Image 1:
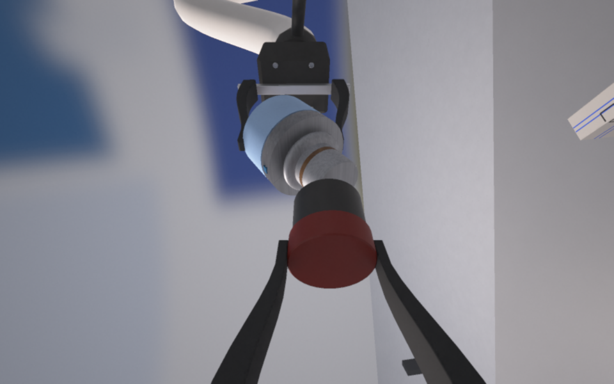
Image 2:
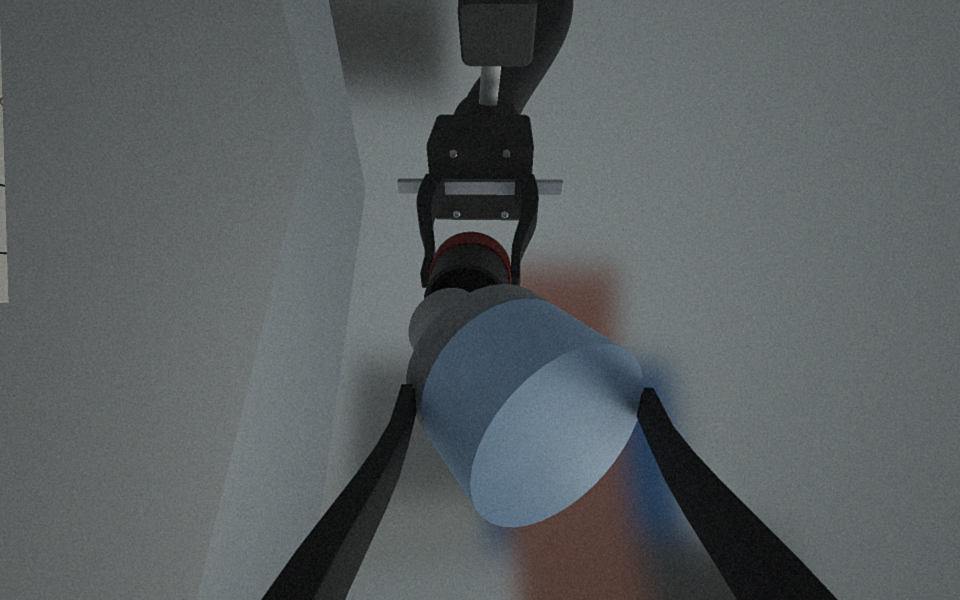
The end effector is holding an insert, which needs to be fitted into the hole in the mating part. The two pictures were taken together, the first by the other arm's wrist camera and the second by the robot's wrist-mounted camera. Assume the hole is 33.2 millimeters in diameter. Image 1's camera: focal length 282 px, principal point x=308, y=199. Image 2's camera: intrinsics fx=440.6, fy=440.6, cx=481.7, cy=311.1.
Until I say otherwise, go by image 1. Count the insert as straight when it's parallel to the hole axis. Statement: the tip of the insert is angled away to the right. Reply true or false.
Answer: true

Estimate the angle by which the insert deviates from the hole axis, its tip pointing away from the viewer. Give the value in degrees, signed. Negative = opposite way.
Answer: 5

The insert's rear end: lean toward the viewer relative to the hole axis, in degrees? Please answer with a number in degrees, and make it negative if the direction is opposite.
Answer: 5

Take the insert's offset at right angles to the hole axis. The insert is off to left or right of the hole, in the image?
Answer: Right

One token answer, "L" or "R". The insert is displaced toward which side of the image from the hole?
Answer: R
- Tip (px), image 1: x=338, y=184
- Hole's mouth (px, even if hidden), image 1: x=327, y=205
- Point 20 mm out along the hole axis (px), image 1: x=325, y=183
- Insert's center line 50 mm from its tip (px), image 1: x=295, y=147
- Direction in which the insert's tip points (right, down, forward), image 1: [0.54, 0.55, -0.63]
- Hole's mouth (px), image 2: x=466, y=303
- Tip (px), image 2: x=444, y=323
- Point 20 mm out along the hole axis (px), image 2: x=462, y=327
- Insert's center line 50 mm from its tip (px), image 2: x=515, y=392
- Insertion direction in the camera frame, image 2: [0.04, -0.47, 0.88]
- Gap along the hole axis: 17.9 mm
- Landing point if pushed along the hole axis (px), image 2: x=449, y=302
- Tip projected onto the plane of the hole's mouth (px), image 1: x=340, y=205
